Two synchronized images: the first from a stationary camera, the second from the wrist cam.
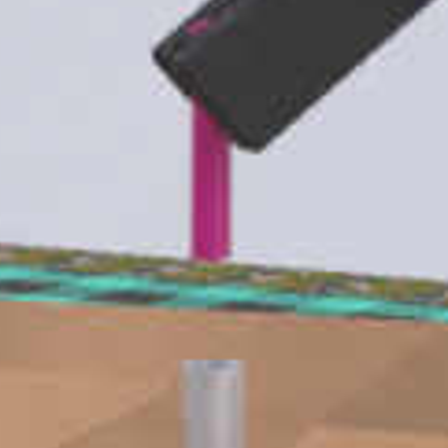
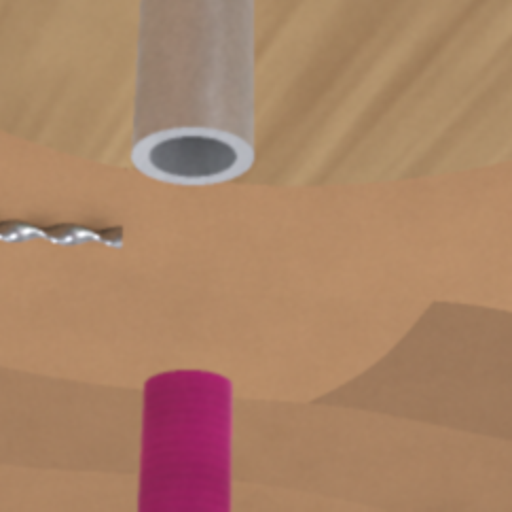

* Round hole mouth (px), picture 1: [212, 364]
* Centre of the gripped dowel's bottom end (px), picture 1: [210, 257]
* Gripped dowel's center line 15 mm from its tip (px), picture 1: [211, 162]
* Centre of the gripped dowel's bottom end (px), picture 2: [188, 386]
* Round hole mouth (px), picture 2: [192, 156]
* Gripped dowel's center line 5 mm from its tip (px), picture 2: [185, 461]
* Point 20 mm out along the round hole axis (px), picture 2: [185, 428]
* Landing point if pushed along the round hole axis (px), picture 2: [194, 157]
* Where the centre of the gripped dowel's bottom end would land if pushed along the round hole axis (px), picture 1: [211, 364]
